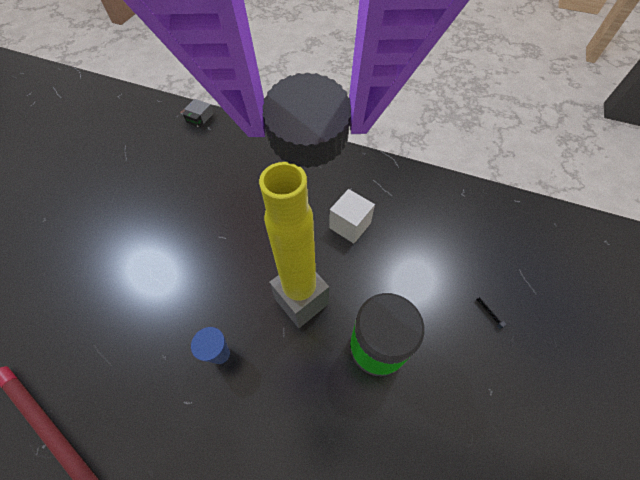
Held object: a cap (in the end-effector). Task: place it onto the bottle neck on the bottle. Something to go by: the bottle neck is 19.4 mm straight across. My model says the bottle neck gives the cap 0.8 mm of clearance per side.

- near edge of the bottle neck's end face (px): (284, 198)
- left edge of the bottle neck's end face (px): (259, 181)
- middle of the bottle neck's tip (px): (282, 179)
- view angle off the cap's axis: 37°
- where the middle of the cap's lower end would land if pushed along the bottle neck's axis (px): (311, 194)
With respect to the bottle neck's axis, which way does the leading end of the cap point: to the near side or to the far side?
far side
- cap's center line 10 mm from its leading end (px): (307, 111)
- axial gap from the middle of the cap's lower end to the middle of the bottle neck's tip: 32.6 mm
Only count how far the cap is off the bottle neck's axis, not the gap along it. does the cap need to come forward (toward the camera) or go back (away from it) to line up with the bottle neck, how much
back, 9.4 mm
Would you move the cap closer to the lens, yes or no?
No
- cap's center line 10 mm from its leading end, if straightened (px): (306, 106)
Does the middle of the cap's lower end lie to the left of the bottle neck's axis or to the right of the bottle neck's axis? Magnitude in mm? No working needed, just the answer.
10.7 mm right
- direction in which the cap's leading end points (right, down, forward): [-0.01, 0.35, 0.94]
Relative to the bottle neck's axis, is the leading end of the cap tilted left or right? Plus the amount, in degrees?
1° right
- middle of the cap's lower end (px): (308, 132)
